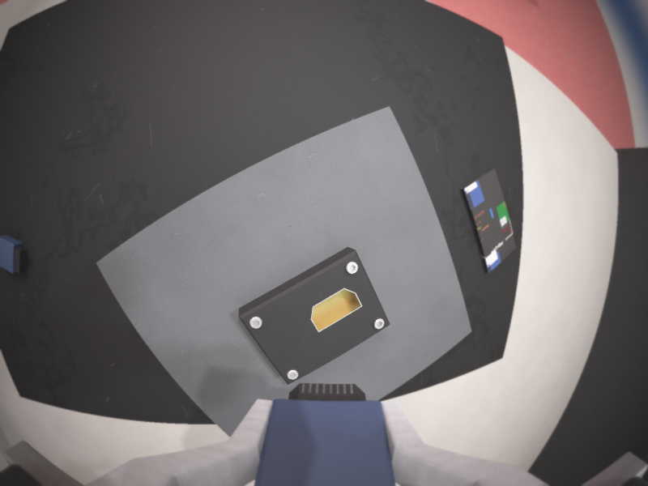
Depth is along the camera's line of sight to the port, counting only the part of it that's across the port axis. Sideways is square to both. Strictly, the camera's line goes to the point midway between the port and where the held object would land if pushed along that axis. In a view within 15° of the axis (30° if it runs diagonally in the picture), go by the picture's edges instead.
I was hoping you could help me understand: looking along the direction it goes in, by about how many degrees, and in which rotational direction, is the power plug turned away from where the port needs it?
27° clockwise

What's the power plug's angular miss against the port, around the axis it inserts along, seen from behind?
27 degrees clockwise

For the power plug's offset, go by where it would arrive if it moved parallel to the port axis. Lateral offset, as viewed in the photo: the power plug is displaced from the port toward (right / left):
Left

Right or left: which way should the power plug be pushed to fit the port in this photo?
It should be pushed to the right.

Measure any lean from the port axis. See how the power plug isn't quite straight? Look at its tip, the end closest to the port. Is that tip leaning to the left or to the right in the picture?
Right

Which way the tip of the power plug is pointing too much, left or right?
It points too much to the right.
